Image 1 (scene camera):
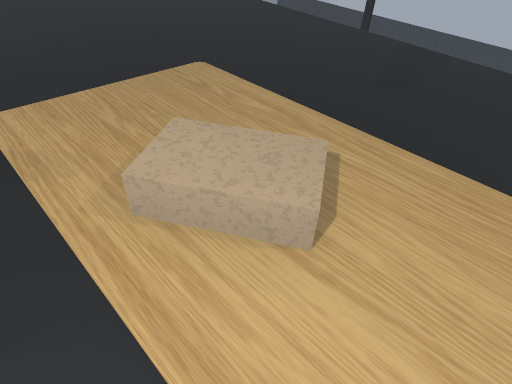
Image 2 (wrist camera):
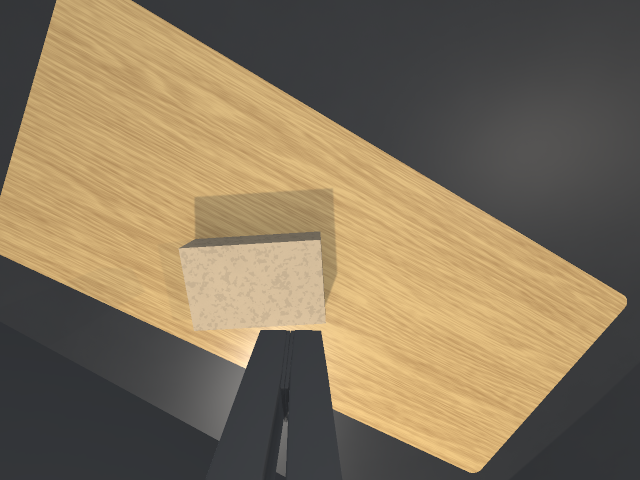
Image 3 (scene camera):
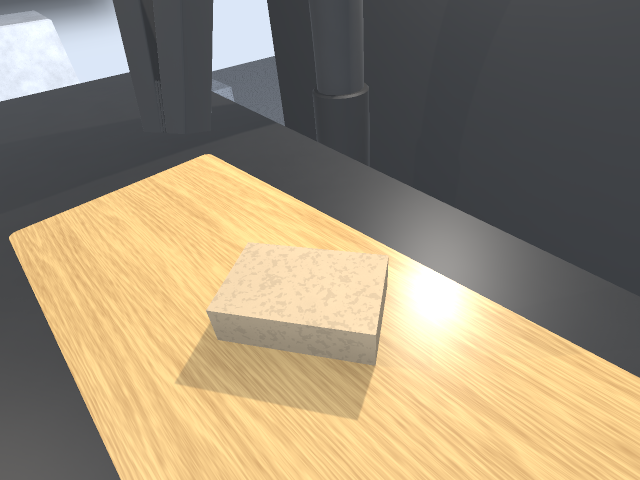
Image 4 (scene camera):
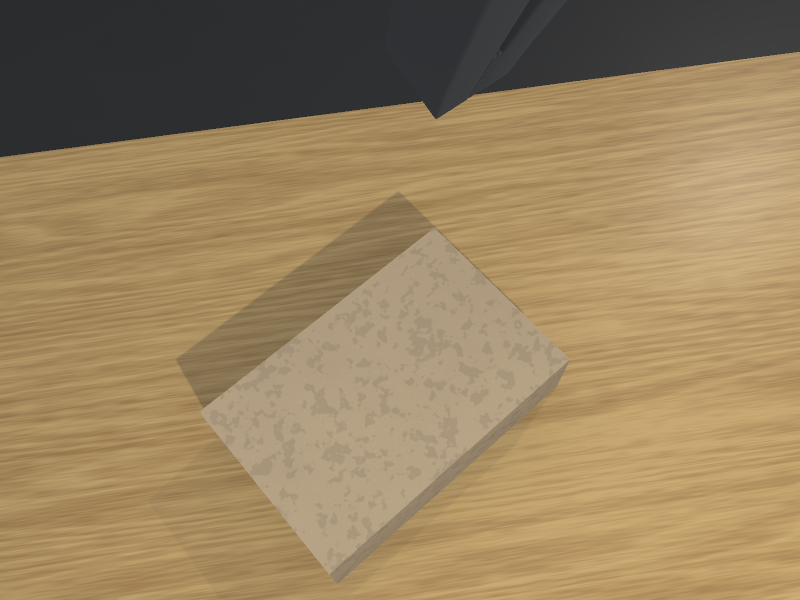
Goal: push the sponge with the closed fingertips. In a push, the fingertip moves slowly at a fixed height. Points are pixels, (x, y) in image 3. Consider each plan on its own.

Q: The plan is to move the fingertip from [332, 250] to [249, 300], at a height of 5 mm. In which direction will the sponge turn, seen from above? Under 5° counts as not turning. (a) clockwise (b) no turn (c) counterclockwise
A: c

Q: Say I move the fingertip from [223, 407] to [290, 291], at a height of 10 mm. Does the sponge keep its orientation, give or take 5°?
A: No.

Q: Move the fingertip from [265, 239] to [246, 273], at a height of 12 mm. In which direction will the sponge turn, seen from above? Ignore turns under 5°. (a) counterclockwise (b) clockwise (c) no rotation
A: a

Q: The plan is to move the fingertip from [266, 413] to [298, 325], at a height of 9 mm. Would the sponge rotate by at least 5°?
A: No.

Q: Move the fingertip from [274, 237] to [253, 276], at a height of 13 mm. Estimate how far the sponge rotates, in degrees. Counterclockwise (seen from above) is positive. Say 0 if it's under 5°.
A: 20

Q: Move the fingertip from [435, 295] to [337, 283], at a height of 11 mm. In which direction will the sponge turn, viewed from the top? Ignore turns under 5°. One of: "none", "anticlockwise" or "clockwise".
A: anticlockwise
